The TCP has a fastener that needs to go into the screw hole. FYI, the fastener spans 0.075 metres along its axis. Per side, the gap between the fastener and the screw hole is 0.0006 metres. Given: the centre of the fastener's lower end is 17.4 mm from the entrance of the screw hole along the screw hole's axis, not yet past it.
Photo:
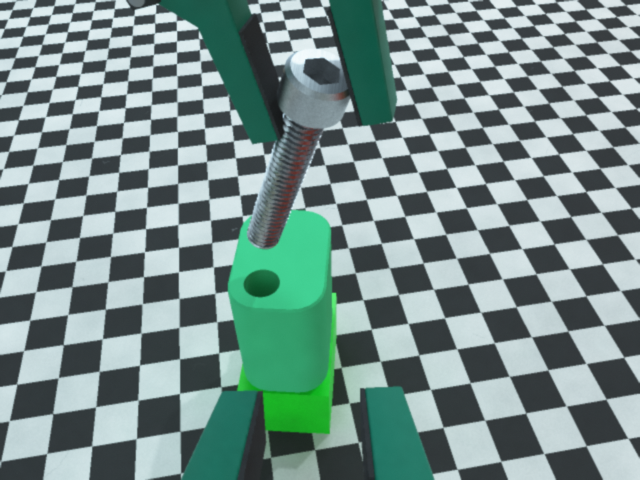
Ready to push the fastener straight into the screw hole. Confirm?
Not yet. Swing the fastener's tail end 15° left and 13° to the far side, pivoting on its tip. Shift the fastener 2.7 mm left and 6.3 mm to the near side. Then slide it straight in.
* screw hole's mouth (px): (261, 283)
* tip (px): (263, 236)
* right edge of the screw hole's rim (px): (279, 280)
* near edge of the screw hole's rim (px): (263, 297)
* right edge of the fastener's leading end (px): (279, 236)
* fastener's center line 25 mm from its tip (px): (278, 192)
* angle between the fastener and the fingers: 37°
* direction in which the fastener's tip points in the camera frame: [-0.27, 0.55, 0.79]
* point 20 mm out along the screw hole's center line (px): (256, 244)
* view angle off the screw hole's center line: 41°
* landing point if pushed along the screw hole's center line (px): (267, 269)
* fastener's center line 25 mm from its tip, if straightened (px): (255, 181)
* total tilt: 20°
